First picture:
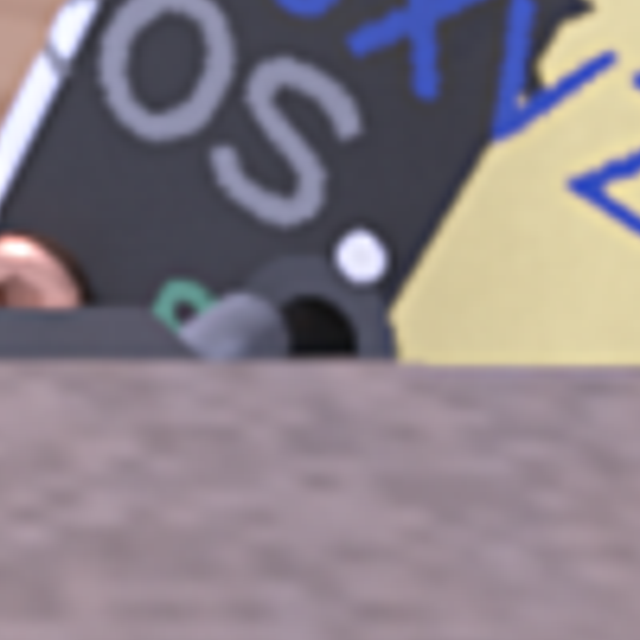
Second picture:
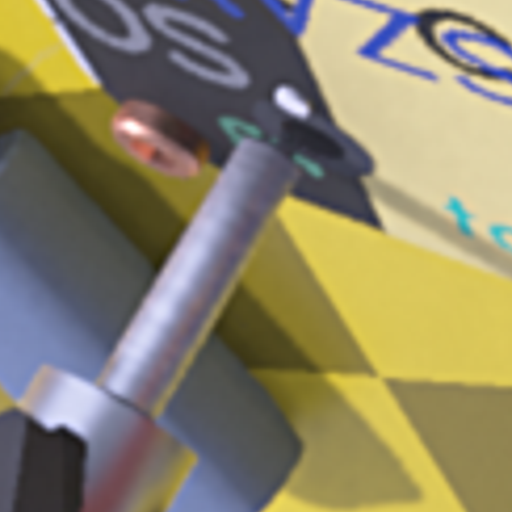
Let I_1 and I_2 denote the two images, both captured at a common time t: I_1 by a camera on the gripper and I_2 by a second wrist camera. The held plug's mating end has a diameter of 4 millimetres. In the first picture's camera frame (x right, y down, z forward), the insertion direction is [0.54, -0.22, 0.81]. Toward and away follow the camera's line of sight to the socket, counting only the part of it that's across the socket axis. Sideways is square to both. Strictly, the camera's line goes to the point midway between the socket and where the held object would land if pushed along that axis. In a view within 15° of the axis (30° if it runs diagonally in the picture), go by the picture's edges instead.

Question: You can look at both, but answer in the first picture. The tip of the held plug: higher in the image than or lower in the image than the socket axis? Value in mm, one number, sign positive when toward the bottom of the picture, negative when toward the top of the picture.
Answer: -2.0

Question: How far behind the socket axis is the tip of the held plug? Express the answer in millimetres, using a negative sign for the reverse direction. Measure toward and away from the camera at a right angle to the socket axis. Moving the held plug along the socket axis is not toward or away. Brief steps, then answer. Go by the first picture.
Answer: The first picture: leading end at (254, 331), socket at (315, 337)
The second picture: leading end at (276, 149), socket at (314, 139)
Let g be the gap along the axis, d the offset away from the first picture's camera, and s the offset downward in the first picture
s ≈ -2.0 mm
In the first picture it looks 1.9 mm out along the axis: 0.51 g + 0.86 d + 0.01 s = 1.9
In the second picture it looks 1.6 mm out along the axis: 0.94 g + 0.33 d - 0.05 s = 1.6
Solving: g = 1.0 mm, d = 1.6 mm
=> +1.6
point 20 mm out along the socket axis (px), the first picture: (131, 503)
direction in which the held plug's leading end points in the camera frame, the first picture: [0.60, -0.21, 0.77]
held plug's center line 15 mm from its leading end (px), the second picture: (146, 367)
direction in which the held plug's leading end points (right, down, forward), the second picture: [0.49, -0.83, 0.26]
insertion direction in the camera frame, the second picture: [0.45, -0.84, 0.31]
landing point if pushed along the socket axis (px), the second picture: (283, 135)
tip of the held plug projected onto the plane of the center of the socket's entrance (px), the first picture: (263, 324)

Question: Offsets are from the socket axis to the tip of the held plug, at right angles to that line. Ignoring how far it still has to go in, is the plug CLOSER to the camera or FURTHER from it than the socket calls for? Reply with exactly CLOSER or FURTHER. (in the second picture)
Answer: FURTHER

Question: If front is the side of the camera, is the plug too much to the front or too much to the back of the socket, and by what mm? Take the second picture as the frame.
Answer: Too much to the back, 2.0 mm.
